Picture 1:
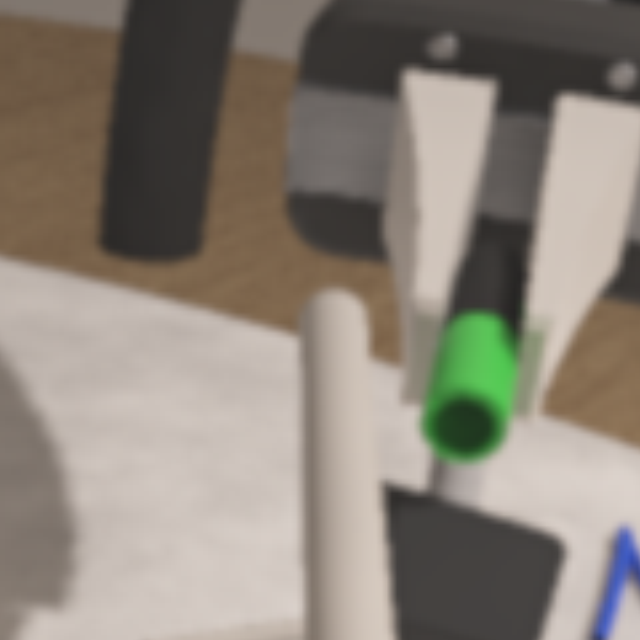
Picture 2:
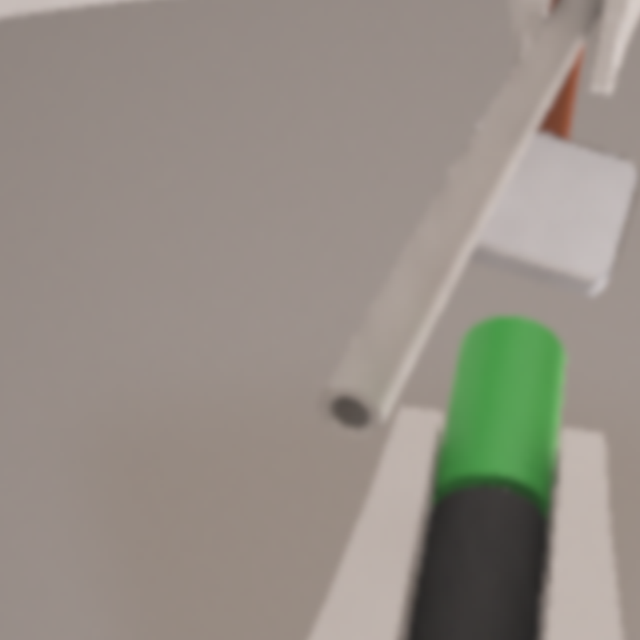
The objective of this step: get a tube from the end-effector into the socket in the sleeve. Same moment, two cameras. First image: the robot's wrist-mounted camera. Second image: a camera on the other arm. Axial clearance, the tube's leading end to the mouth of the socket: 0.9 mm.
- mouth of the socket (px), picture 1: (463, 426)
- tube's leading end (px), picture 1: (332, 319)
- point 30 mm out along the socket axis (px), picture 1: (442, 542)
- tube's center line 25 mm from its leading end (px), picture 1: (337, 412)
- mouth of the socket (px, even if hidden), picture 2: (512, 354)
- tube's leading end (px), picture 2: (350, 412)
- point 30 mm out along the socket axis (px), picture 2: (534, 208)
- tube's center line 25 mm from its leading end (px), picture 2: (415, 291)
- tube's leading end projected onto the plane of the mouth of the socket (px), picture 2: (348, 417)
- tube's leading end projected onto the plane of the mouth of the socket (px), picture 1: (333, 316)

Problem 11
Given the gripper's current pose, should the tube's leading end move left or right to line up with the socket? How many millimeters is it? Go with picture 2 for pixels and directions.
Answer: 17 mm right

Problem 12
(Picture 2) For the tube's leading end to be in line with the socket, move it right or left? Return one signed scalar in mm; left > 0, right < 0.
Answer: -17

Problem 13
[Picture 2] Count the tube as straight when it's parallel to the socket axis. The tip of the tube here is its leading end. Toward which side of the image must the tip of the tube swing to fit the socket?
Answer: Right

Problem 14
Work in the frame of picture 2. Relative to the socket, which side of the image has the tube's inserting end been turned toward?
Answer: Left

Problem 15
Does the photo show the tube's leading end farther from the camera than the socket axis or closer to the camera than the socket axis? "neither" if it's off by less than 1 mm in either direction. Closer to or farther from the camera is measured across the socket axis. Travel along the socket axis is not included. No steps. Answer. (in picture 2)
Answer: farther

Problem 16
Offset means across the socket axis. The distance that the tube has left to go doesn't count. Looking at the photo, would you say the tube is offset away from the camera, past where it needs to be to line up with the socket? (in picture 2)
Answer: Yes
